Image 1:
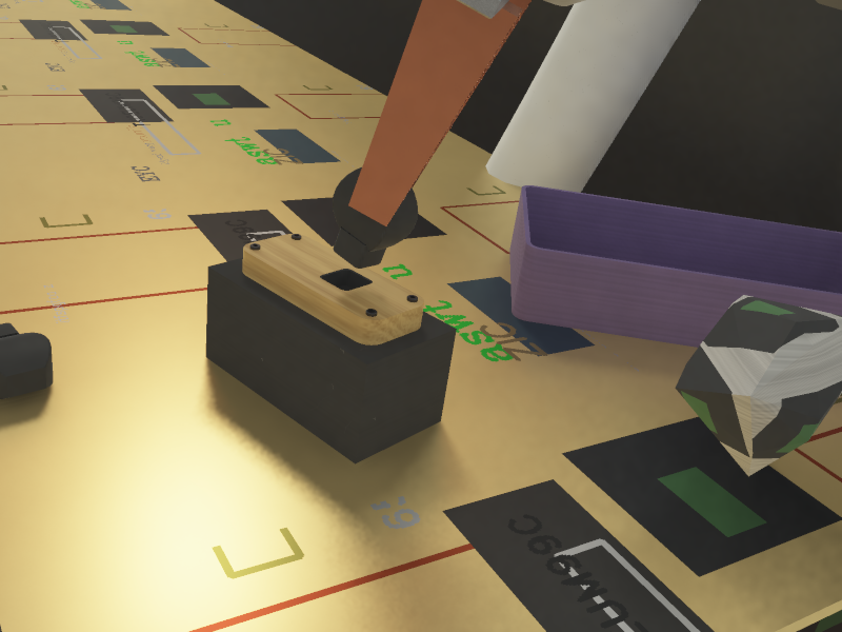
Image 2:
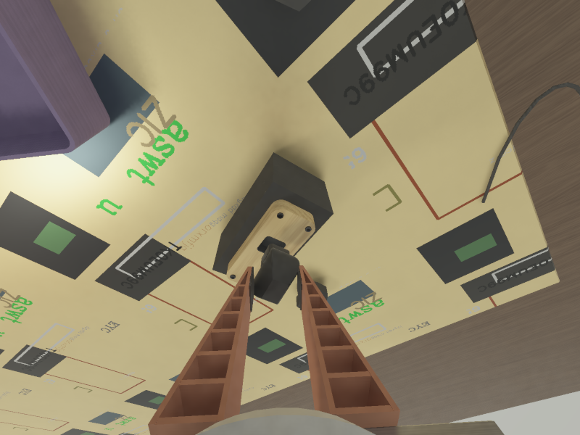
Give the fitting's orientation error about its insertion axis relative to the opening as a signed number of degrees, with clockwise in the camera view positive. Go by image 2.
-5°
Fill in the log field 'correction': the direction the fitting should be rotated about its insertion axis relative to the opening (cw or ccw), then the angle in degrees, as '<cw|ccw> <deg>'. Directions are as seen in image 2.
cw 5
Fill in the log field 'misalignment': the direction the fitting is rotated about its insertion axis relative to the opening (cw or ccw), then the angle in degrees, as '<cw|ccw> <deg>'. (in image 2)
ccw 5
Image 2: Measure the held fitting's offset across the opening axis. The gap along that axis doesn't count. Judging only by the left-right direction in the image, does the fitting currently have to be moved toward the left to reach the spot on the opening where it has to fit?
Yes
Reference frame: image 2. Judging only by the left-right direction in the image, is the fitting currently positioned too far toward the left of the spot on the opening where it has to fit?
No
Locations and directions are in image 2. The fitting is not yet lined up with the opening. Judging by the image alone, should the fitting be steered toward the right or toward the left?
Toward the left
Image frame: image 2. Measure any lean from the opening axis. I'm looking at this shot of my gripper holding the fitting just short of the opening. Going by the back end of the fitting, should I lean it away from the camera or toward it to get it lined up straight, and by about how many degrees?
Away from the camera, 13°
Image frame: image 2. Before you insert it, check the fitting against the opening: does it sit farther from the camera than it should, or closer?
Closer
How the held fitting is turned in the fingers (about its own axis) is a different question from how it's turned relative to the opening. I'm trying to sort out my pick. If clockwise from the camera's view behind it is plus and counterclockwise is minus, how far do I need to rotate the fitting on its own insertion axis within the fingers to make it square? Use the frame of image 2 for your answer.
-27°
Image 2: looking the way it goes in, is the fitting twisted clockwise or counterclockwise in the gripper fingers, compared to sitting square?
clockwise
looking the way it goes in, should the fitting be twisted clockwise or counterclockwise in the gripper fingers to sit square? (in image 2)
counterclockwise
